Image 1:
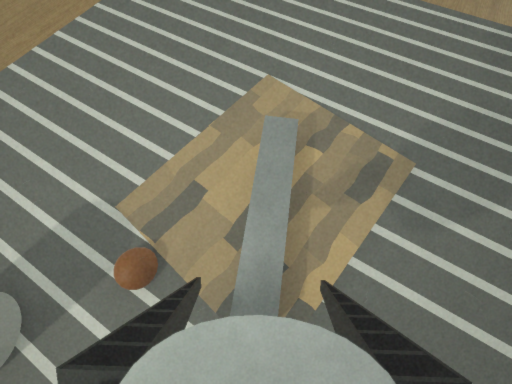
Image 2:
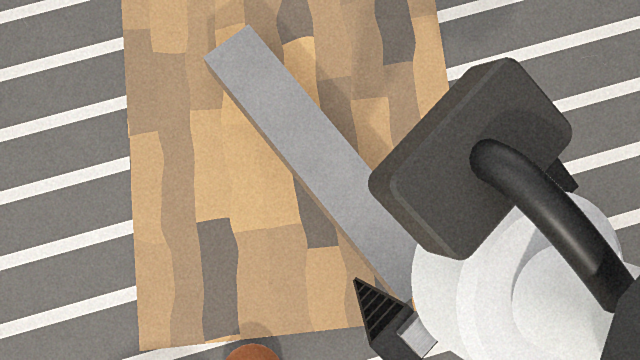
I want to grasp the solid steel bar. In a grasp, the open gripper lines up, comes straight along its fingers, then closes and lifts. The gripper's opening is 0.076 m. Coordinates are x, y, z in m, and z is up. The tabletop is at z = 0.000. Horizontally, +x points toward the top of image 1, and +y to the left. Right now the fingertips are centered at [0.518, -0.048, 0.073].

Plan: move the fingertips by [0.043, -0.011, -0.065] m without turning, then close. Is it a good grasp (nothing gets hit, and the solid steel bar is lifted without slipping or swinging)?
No

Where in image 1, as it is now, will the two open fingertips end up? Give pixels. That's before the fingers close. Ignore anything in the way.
[232, 234] and [309, 236]
